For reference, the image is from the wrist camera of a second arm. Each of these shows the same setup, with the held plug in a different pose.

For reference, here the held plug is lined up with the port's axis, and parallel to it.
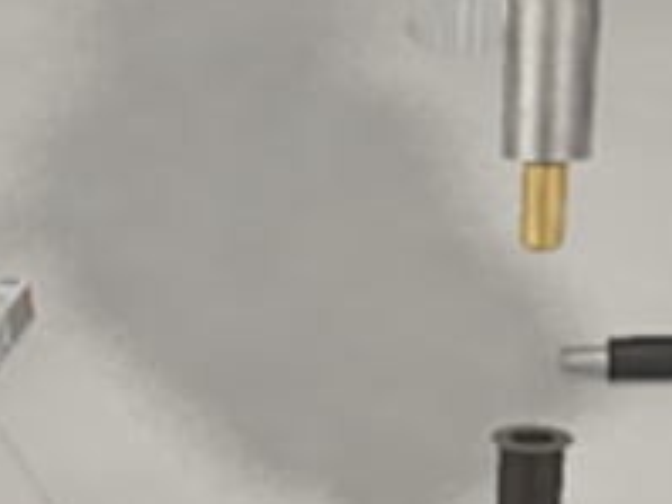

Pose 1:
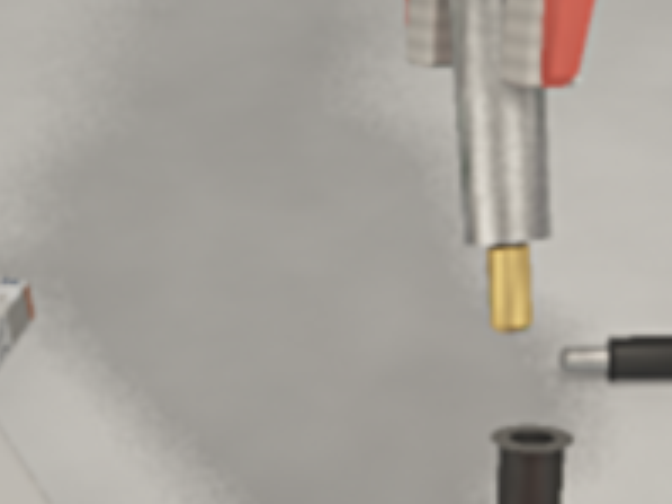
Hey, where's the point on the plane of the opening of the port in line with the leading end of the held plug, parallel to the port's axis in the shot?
(507, 442)

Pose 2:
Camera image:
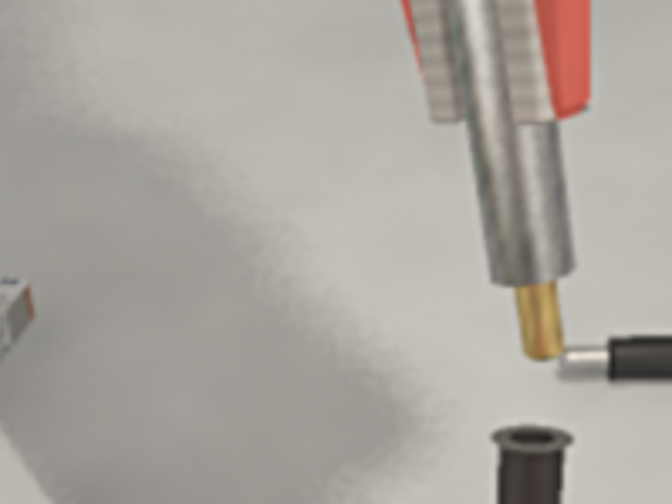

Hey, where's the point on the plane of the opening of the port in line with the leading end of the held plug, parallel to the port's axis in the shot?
(540, 435)
